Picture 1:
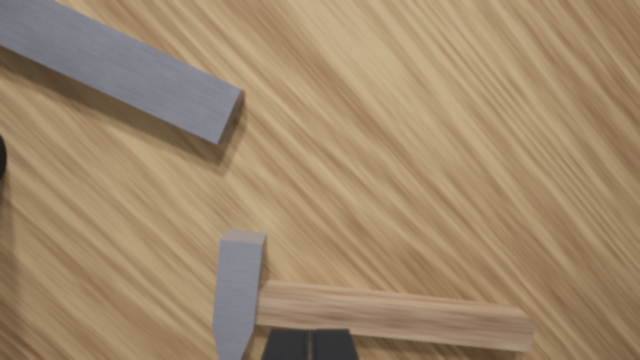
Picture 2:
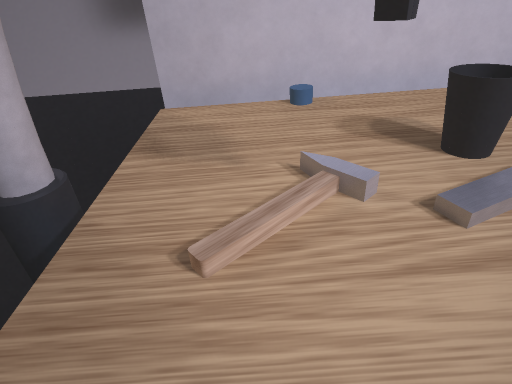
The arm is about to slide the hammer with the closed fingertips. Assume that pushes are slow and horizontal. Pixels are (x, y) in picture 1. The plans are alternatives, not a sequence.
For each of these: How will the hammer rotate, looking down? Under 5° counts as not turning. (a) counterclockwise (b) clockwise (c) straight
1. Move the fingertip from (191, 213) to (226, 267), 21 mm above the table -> b
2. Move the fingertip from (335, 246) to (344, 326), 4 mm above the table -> b
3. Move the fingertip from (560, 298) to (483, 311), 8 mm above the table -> c
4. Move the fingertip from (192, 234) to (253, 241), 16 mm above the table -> b
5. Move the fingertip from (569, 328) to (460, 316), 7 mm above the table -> c
